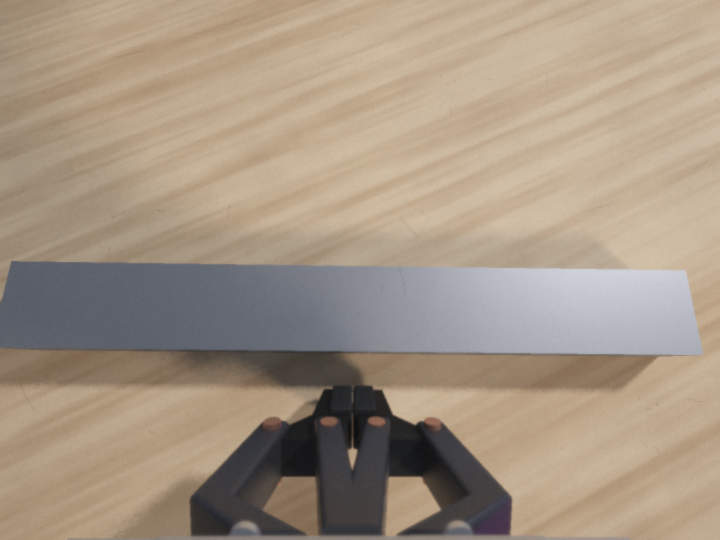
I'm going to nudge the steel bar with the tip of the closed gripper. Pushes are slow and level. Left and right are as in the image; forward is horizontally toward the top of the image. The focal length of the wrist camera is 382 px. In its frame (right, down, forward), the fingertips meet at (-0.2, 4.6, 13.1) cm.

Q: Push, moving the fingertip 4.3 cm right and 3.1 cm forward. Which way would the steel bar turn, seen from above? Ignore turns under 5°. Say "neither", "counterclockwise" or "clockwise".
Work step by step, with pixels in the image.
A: The push goes from (352, 403) to (472, 313).
In the image, it goes mostly right.
The center of mass is at (352, 311).
The push's line passes below the center of mass.
Pushing right, below the center of mass, turns it counterclockwise.
Answer: counterclockwise

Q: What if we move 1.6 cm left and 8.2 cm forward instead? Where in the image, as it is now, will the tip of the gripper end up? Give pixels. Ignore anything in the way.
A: (314, 185)
